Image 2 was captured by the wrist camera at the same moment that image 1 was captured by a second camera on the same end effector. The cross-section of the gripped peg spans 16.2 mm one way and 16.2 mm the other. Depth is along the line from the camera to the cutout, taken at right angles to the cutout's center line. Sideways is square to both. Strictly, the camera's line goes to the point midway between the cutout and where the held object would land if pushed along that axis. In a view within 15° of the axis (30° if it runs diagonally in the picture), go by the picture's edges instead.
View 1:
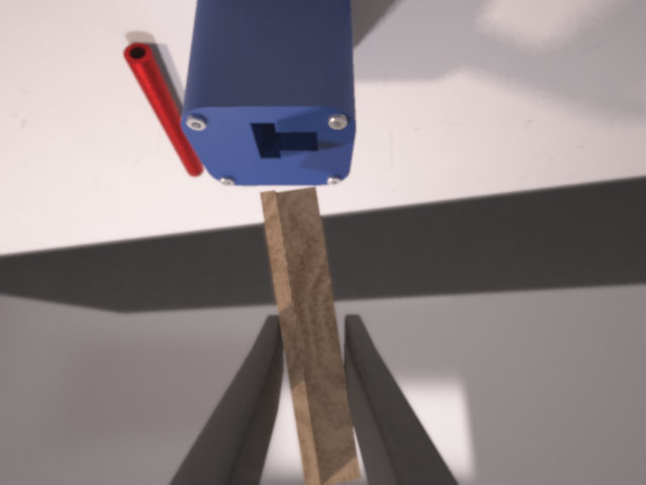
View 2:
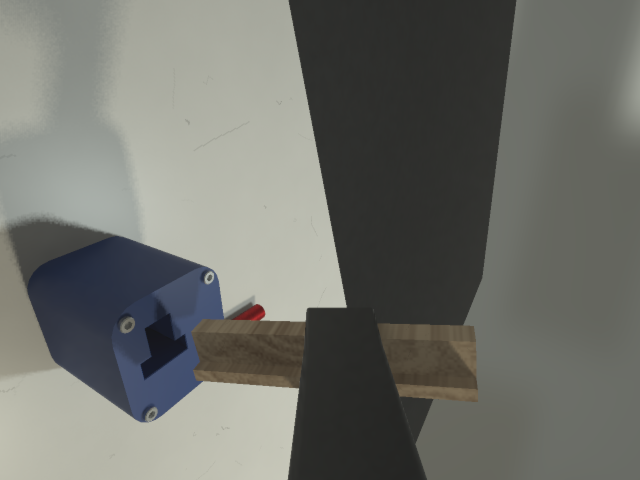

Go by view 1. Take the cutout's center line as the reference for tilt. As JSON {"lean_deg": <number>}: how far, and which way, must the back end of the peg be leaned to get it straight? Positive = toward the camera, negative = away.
{"lean_deg": 17}

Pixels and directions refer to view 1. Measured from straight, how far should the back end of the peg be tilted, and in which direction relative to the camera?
17°, toward the camera

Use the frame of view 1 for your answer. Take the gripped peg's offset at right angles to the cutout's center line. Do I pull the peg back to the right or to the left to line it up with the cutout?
left

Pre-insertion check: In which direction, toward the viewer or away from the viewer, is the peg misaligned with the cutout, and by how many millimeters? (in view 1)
Away from the viewer, 6 mm

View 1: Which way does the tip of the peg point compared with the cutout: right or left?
Left
